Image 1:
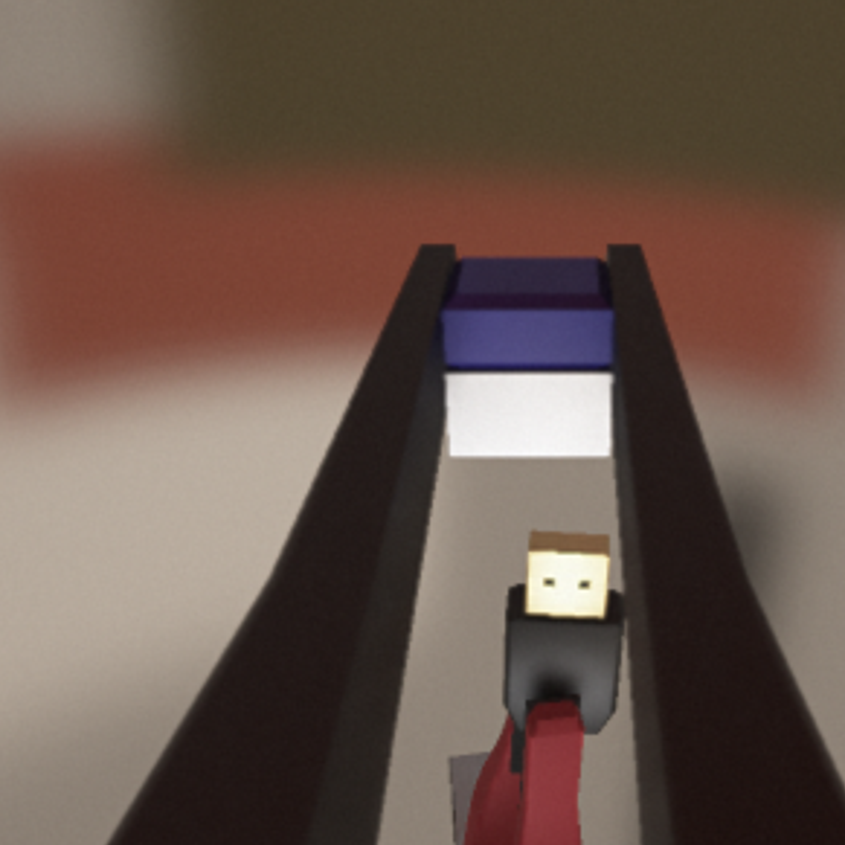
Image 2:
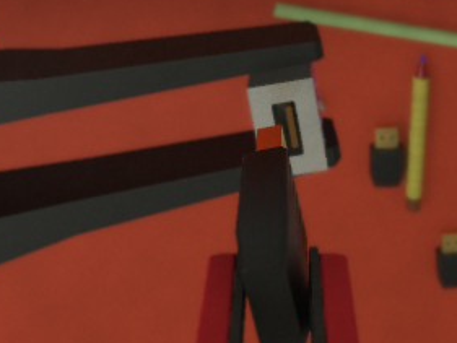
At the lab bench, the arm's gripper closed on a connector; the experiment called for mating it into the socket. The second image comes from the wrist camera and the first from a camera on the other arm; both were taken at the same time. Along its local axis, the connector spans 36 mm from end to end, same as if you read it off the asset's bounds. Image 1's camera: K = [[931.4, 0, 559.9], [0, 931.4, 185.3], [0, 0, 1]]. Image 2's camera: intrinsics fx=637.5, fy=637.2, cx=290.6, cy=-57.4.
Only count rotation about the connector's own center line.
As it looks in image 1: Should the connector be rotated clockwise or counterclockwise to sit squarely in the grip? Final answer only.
counterclockwise
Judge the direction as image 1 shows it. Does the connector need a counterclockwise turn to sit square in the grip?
yes
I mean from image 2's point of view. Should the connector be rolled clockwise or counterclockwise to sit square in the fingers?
clockwise
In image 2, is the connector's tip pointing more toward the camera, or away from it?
away
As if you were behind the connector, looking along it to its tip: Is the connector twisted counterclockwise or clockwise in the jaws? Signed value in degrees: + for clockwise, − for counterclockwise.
-12
